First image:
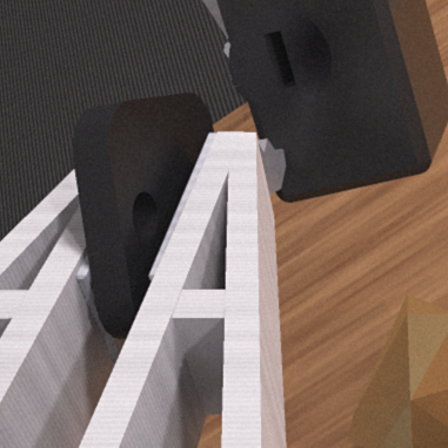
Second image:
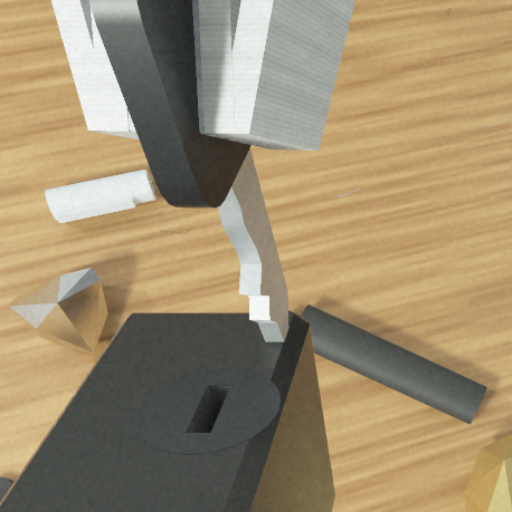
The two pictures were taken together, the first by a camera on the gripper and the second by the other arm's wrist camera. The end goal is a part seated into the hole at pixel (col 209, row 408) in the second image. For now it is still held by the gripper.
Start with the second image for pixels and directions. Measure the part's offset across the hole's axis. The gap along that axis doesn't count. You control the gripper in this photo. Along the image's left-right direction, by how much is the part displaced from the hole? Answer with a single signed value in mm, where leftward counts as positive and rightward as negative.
-8 mm

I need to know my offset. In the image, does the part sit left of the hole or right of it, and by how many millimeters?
Right of it, 8 mm

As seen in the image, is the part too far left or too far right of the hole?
Too far right

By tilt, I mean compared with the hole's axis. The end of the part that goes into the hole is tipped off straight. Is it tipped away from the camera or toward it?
away

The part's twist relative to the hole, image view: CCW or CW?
CW

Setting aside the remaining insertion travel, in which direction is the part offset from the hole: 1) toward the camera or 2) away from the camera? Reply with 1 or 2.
2

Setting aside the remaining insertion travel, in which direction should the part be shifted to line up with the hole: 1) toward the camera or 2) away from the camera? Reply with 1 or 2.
1

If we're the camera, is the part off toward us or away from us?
away from us

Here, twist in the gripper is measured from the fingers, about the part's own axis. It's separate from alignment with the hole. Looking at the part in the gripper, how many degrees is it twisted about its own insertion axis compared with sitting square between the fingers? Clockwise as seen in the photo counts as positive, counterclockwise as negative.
-10°

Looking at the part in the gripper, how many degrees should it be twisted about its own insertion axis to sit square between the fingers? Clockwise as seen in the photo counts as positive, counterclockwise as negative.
10°

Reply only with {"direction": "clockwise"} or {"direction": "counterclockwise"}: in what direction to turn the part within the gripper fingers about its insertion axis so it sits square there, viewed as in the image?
{"direction": "clockwise"}

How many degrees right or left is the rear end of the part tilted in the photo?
5° left.
